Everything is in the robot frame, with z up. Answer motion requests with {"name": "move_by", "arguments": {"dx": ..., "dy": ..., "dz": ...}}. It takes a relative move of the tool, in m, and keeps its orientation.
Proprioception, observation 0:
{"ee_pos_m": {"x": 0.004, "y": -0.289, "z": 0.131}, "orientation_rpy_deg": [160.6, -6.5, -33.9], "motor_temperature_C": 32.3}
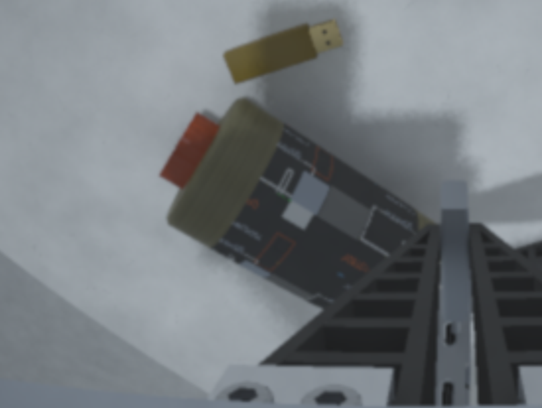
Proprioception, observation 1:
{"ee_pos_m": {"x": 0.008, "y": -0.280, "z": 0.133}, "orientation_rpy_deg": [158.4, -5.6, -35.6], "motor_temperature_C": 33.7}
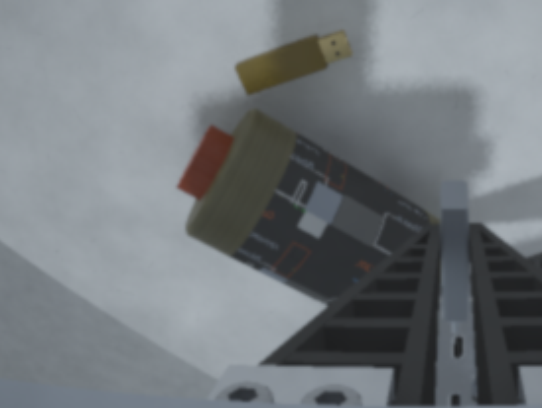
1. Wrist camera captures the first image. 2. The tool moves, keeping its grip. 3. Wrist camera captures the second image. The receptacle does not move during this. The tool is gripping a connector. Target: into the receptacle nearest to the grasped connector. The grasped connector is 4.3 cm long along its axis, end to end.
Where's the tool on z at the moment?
0.133

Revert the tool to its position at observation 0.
{"name": "move_by", "arguments": {"dx": -0.004, "dy": -0.009, "dz": -0.002}}
